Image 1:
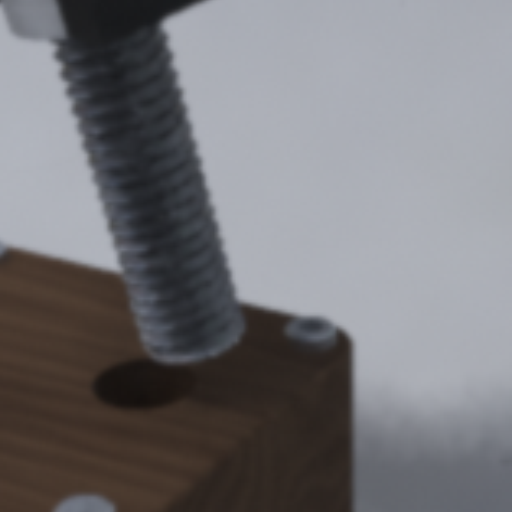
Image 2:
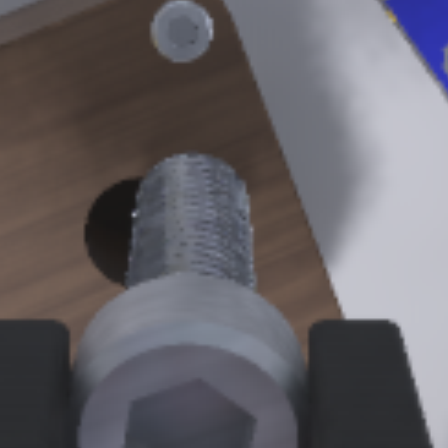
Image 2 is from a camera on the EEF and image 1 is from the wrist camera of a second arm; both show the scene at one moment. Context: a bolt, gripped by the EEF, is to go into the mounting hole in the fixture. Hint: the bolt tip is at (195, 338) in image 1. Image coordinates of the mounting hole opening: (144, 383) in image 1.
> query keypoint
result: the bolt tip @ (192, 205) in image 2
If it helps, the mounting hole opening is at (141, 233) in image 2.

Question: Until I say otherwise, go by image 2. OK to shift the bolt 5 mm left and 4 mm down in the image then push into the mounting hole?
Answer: No. Tilt the bolt's back end 6 deg right and 9 deg up in the image, pivoting on its tip. Then make that move, and guide it straight in.
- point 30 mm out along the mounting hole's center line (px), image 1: (120, 133)
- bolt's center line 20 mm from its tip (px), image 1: (148, 176)
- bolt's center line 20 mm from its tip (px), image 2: (190, 284)
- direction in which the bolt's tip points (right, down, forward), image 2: [0.00, -0.47, 0.88]
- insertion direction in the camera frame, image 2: [-0.10, -0.32, 0.94]
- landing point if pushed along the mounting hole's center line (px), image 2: (186, 193)
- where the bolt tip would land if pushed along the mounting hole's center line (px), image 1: (199, 387)
